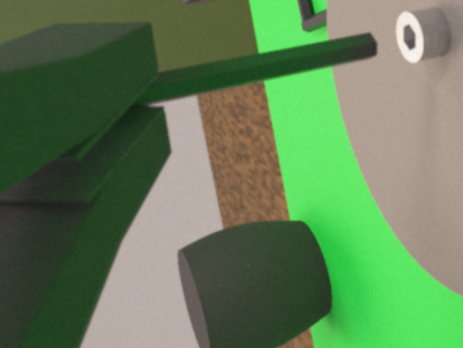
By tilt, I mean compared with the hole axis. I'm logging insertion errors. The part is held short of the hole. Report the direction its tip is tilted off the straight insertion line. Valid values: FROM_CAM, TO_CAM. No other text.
FROM_CAM

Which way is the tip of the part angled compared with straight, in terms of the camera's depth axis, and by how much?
Away from the camera, 5°
